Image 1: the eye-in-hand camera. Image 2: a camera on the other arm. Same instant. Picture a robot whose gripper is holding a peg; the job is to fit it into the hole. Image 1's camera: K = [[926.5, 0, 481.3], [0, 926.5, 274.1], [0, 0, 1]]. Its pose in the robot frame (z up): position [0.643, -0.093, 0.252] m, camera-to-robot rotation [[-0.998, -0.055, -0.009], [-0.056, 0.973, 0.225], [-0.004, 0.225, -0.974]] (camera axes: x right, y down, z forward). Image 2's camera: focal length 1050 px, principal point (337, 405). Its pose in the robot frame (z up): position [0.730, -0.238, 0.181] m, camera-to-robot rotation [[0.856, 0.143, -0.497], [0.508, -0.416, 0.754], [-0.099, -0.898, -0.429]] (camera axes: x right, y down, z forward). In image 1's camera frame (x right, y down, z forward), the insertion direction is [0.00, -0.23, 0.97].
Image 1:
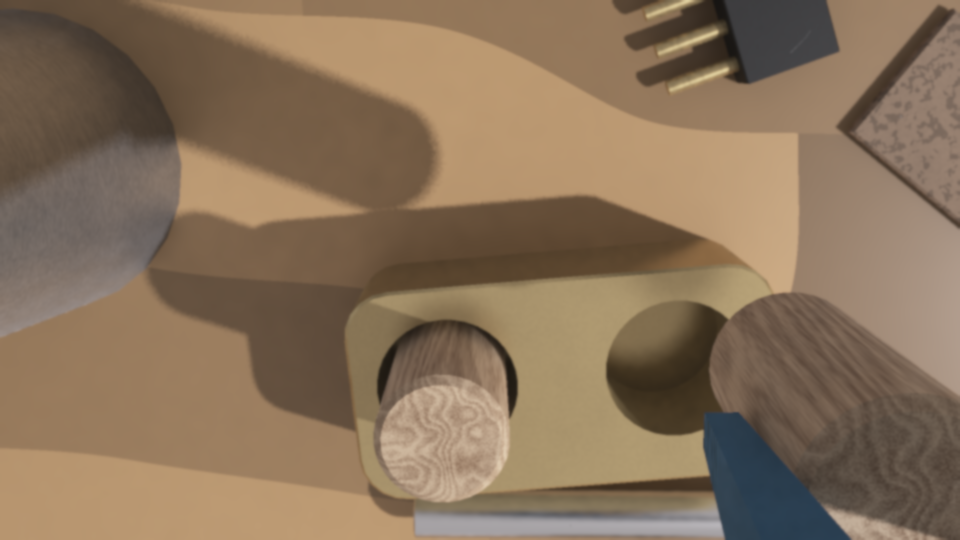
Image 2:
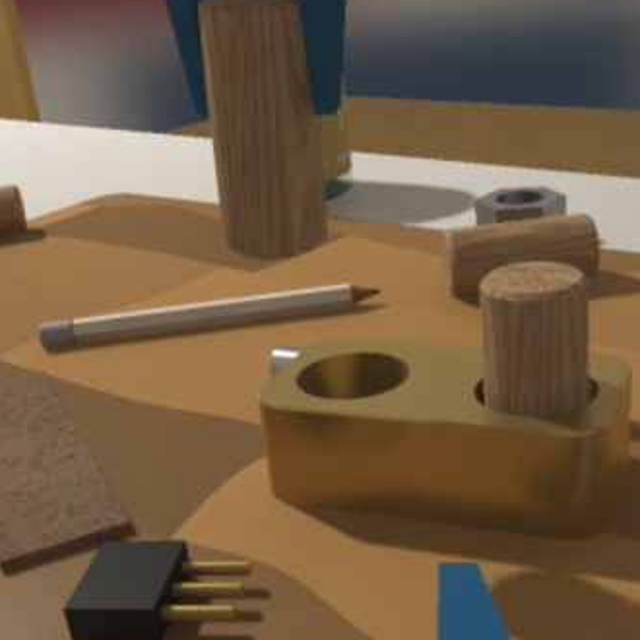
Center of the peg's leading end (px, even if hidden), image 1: (785, 364)
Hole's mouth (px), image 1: (676, 369)
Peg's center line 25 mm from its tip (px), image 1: (831, 417)
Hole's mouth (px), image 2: (352, 374)
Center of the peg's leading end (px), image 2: (276, 242)
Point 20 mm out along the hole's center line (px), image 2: (344, 299)
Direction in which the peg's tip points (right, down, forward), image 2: [0.05, 0.87, 0.50]
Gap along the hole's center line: 38.4 mm
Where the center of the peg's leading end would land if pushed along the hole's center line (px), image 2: (295, 393)
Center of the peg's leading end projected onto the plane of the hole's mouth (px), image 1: (723, 302)

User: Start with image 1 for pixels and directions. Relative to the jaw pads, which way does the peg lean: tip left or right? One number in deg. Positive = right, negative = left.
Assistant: +4

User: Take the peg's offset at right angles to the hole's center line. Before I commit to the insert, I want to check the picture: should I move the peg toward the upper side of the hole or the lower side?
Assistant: Move it toward the lower side in the picture.

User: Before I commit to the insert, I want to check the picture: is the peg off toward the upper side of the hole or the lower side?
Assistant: It's off toward the upper side in the picture.

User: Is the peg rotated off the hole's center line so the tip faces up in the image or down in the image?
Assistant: Down

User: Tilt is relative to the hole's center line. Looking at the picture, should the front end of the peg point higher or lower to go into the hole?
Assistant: higher

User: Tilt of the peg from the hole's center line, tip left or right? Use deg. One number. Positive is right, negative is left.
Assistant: +4
